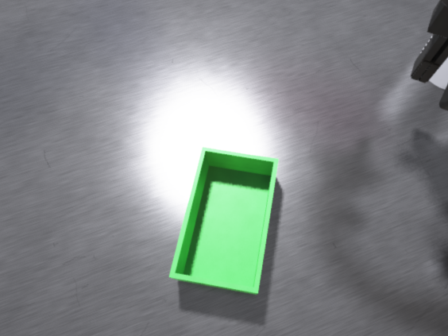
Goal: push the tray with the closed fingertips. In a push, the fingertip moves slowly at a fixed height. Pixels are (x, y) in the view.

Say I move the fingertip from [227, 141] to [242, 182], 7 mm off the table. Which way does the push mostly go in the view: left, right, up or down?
down

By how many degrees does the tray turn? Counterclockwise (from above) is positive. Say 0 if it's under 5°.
-11
